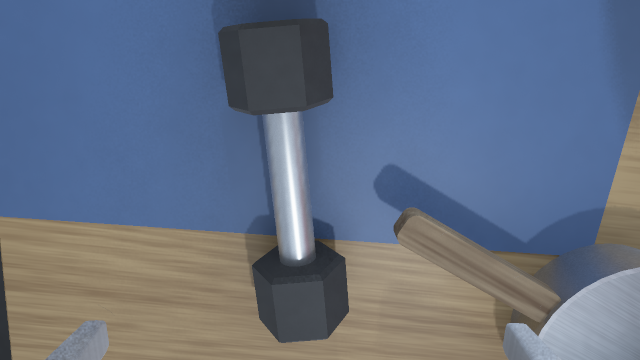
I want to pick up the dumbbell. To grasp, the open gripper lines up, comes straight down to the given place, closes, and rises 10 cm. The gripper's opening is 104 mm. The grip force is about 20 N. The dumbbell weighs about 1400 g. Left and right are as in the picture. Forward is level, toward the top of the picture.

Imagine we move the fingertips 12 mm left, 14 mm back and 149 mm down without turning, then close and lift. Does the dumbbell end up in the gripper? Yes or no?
No
